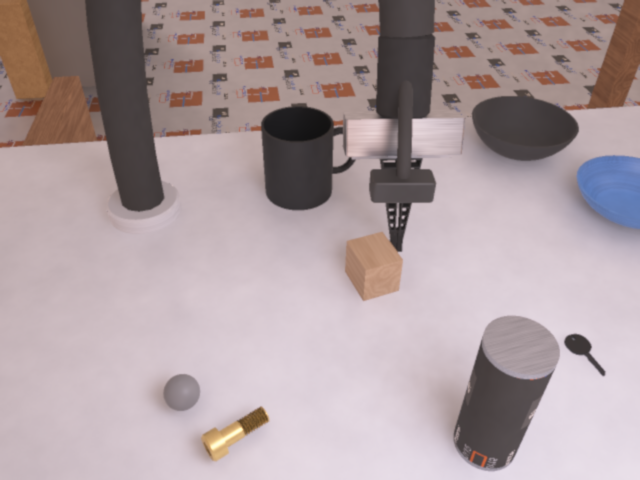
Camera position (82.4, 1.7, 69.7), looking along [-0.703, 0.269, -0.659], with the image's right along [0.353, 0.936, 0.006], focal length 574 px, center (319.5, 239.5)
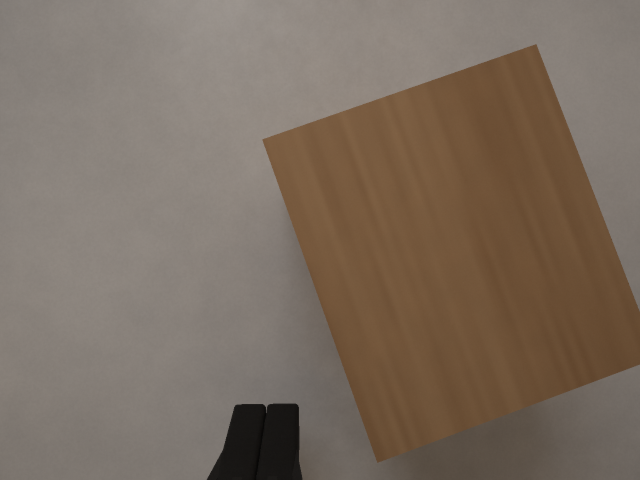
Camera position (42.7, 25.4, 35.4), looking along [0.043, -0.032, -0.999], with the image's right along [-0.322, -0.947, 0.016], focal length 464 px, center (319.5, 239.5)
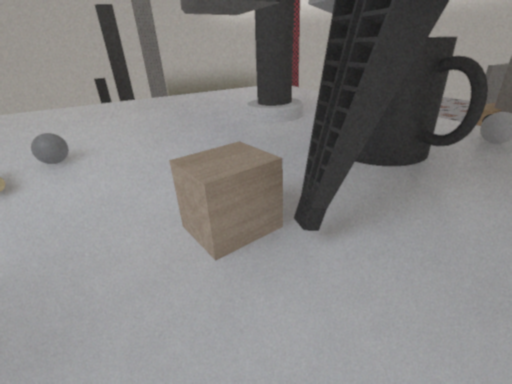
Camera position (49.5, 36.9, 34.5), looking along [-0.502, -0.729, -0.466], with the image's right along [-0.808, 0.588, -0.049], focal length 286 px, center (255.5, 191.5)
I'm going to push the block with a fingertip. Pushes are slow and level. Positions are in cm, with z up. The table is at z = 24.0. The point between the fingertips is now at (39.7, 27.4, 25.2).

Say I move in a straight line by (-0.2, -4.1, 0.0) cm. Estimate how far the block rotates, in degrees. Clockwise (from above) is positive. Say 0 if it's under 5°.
-36
